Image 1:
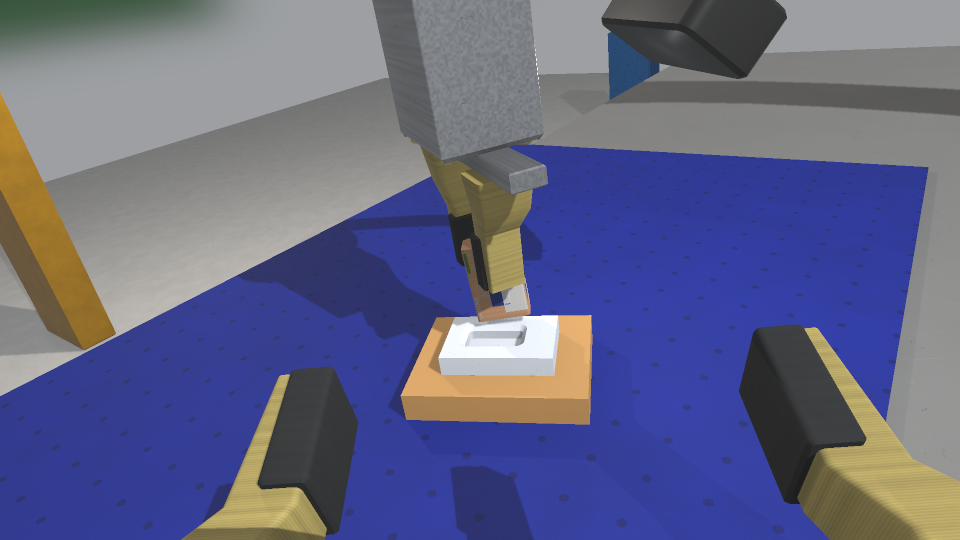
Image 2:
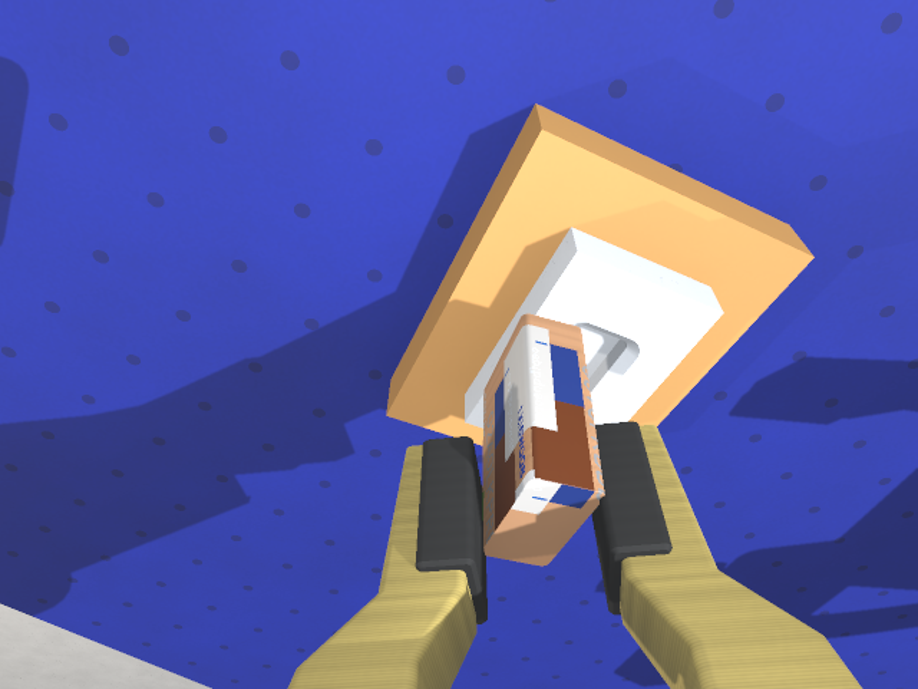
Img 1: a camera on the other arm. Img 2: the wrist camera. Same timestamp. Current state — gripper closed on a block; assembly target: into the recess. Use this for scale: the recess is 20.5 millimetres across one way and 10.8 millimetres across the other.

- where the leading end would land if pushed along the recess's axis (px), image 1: [505, 319]
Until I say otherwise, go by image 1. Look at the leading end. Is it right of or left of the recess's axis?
right
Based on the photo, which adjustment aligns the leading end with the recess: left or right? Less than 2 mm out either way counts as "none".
left
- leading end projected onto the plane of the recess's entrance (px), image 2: [528, 348]
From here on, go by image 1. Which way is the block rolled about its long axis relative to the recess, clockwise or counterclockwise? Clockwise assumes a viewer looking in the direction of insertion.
counterclockwise
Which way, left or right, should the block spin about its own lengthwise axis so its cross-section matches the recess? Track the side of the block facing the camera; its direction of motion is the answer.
left
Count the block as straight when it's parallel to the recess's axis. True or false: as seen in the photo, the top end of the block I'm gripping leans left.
True
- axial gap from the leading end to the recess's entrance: 3.5 mm
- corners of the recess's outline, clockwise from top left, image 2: [577, 328], [632, 349], [570, 426], [518, 409]
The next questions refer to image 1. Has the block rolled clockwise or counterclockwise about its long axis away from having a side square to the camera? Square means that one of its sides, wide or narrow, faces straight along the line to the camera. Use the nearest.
clockwise
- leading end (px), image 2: [530, 362]
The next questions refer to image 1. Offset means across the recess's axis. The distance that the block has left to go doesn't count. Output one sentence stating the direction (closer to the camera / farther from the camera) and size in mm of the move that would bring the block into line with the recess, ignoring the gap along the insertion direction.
Move it 9.6 mm closer to the camera.
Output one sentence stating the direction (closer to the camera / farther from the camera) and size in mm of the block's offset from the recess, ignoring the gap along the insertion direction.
The block is 9.6 mm farther from the camera.
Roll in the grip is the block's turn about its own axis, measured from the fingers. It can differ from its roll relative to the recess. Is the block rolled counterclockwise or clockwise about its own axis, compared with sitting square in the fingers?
clockwise
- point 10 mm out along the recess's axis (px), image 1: [489, 311]
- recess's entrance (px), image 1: [493, 335]
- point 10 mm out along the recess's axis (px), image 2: [581, 422]
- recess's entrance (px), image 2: [573, 380]
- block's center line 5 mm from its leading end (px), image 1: [502, 300]
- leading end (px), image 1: [504, 311]
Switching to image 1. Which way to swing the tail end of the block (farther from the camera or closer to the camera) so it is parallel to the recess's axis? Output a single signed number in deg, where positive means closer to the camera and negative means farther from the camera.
0.9
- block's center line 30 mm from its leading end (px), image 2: [539, 525]
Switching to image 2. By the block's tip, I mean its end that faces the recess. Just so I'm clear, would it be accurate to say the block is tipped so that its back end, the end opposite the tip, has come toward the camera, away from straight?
No
